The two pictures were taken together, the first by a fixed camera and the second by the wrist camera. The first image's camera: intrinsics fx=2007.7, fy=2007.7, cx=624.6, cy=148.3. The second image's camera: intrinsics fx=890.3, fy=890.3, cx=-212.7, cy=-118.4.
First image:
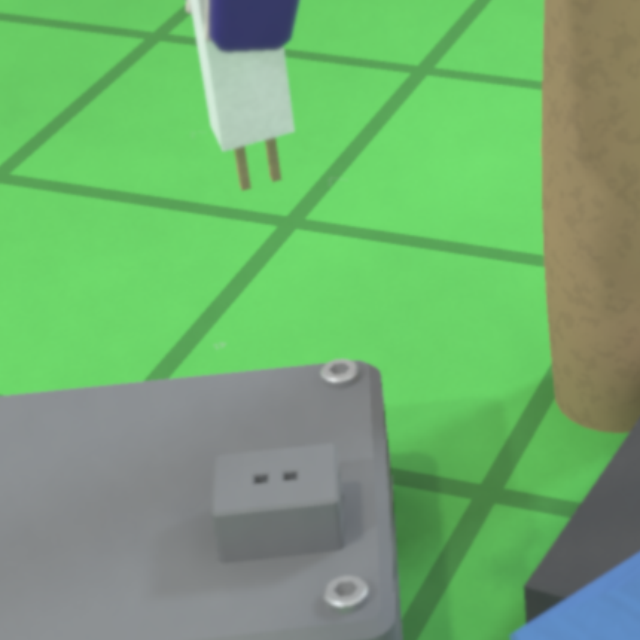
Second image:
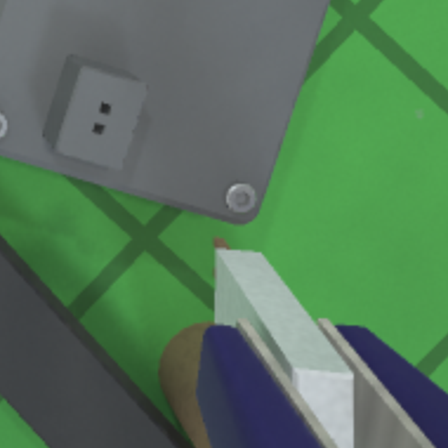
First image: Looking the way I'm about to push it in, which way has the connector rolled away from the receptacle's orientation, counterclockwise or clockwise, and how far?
Counterclockwise, 17°.

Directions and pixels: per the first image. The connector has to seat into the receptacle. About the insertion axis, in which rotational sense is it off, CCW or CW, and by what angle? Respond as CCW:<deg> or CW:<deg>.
CCW:17

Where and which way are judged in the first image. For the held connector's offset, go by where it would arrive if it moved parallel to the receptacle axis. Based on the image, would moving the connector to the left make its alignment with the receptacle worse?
No

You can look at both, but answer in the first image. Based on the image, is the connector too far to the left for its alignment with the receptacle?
No

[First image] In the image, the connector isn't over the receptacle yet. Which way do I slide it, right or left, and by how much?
Left, 2.9 mm

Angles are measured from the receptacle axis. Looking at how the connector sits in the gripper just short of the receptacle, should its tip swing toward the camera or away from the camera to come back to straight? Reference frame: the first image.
Its tip should swing 12° toward the camera.

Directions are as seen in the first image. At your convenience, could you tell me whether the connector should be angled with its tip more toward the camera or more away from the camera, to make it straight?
Toward

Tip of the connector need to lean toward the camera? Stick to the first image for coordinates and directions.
Yes
